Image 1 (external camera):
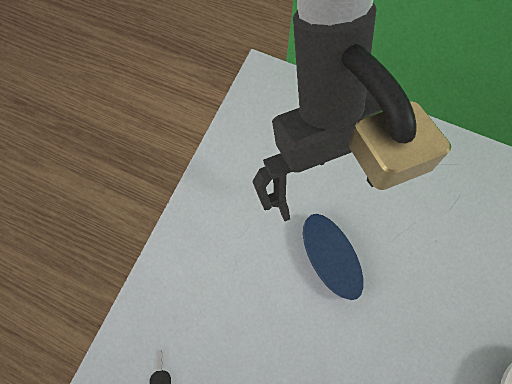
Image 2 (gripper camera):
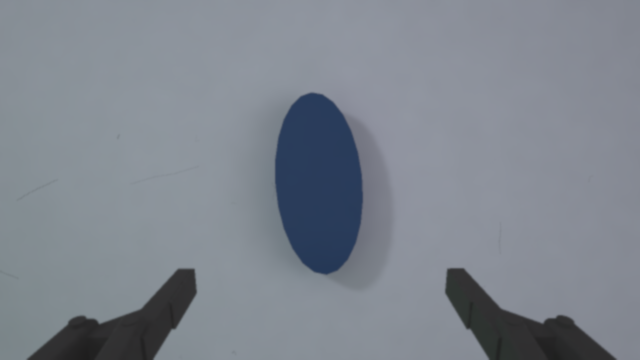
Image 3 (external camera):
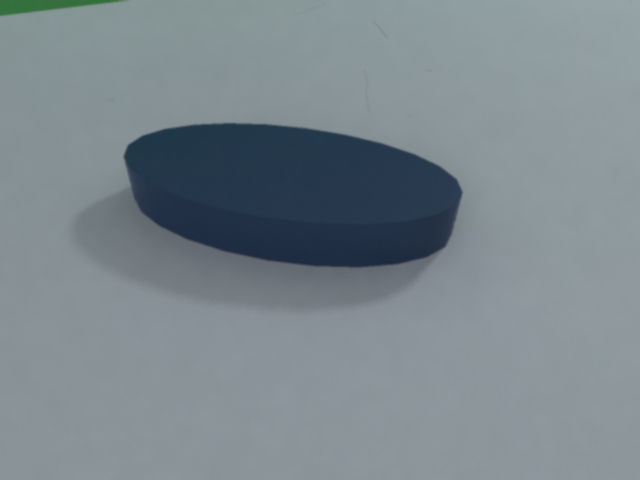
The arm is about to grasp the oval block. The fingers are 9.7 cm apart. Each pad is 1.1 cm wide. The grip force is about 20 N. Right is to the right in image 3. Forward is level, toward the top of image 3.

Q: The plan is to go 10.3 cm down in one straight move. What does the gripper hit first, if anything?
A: Nothing
